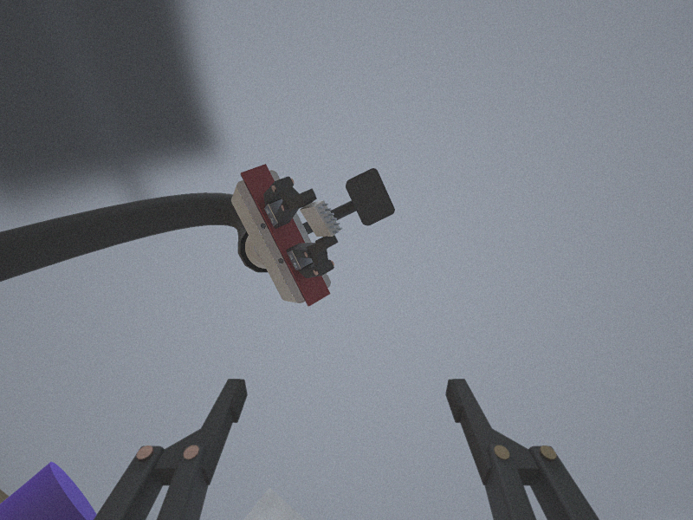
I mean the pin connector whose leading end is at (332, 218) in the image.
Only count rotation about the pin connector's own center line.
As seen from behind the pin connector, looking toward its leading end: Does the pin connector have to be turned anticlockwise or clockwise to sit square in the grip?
anticlockwise
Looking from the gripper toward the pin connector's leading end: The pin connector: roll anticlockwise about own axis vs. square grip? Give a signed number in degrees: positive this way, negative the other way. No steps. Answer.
-10
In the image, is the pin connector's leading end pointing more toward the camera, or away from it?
toward
